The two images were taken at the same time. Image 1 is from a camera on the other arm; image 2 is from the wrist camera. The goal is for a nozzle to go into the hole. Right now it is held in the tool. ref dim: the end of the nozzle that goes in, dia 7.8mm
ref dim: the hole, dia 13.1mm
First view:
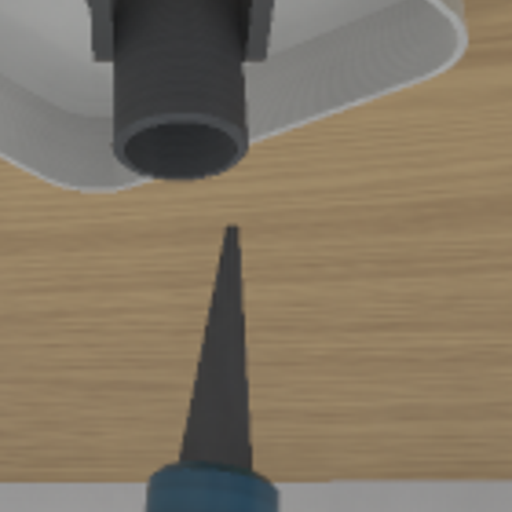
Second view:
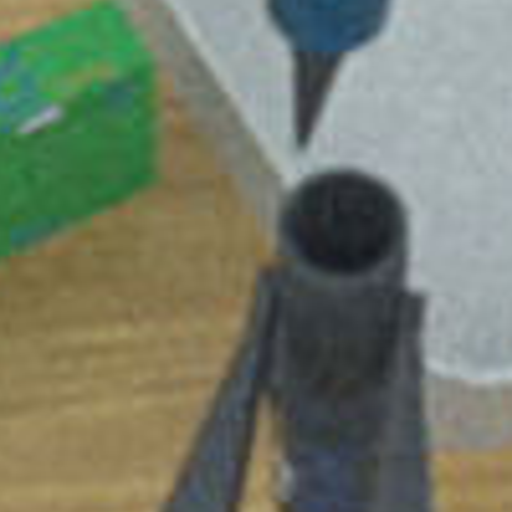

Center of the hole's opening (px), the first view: (180, 150)
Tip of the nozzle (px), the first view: (232, 227)
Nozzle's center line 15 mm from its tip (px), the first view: (223, 355)
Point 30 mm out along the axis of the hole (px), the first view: (188, 415)
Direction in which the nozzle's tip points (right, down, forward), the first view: [0.12, -0.80, 0.59]
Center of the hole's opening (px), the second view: (343, 224)
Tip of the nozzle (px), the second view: (300, 146)
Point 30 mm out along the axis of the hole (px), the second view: (342, 75)
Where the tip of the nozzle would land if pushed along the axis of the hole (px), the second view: (301, 179)
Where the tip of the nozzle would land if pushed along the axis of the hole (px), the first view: (229, 170)

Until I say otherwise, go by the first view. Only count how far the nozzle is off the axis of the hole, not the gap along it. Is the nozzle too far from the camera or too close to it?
Too far from the camera, by 5.2 mm.

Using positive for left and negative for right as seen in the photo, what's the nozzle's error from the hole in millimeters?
-5.6 mm

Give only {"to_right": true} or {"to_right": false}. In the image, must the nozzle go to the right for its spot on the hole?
{"to_right": false}

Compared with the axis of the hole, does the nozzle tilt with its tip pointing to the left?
No

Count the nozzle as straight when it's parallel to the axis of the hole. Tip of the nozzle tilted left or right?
Right
